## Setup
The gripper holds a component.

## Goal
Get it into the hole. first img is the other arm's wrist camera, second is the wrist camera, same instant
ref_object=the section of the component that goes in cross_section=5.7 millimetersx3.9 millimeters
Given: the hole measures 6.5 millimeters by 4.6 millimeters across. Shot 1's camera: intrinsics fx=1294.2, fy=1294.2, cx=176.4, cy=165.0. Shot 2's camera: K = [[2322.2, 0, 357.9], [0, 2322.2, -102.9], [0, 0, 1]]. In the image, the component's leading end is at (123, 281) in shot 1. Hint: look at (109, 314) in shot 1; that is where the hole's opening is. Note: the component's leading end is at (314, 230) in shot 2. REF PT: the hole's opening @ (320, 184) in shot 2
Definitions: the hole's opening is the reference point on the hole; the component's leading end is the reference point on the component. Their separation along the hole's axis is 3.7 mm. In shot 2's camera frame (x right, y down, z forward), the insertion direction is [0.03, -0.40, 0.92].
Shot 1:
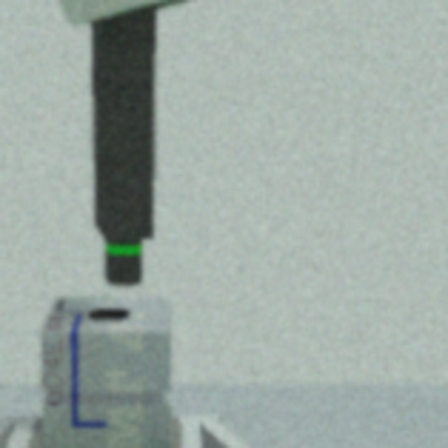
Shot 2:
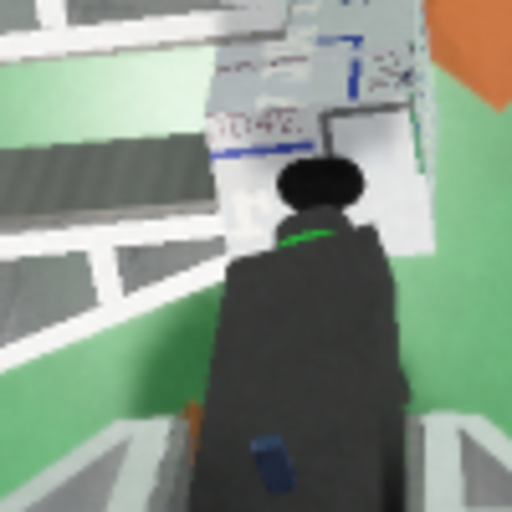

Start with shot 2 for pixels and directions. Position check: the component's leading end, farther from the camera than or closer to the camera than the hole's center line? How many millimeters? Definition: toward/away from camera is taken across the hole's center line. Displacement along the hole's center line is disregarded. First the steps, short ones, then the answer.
Shot 2: leading end at (314, 230), hole at (320, 184)
Shot 1: leading end at (123, 281), hole at (109, 314)
Let g be the gap along the axis, d the offset away from shot 2's camera, and s the offset to the right in shot 2
s ≈ -0.2 mm
In shot 2 it looks 3.3 mm out along the axis: 0.51 g + 0.86 d = 3.3
In shot 1 it looks 3.5 mm out along the axis: 0.97 g - 0.07 d + 0.23 s = 3.5
Solving: g = 3.8 mm, d = 1.6 mm
Final answer: Farther, 1.6 mm
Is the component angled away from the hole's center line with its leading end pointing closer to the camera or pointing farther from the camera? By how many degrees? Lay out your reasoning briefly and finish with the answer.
If it were straight, the component would be seen about 32° from end-on
It's seen about 31° from end-on
Its tail end leans 32 - 31 = 1° closer to the camera, so its leading end points farther from the camera
Final answer: Farther, 1°
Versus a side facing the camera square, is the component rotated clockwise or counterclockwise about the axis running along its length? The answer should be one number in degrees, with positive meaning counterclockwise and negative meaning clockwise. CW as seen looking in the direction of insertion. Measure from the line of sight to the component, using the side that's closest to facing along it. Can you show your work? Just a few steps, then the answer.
Across its leading end, its midline runs from (276, 240) to (352, 220)
Square to the camera, that would run from (274, 228) to (353, 232)
So it's rolled about 20° counterclockwise
Final answer: 20
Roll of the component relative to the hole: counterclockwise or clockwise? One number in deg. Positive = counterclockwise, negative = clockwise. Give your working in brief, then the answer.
Across its leading end, its midline runs from (276, 240) to (352, 220)
Matched to the hole, that would run from (274, 235) to (353, 226)
So it's rolled about 10° counterclockwise
Final answer: 10
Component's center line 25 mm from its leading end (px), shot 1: (122, 48)
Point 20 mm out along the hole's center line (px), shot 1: (108, 130)
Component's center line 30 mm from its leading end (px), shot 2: (299, 495)
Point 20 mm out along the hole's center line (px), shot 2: (305, 341)
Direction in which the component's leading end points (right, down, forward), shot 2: [0.01, -0.39, 0.92]
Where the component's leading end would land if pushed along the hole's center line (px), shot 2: (316, 203)
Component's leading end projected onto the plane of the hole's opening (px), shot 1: (123, 315)
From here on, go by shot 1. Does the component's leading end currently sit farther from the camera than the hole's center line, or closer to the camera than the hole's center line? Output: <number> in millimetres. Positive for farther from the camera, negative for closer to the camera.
-0.6
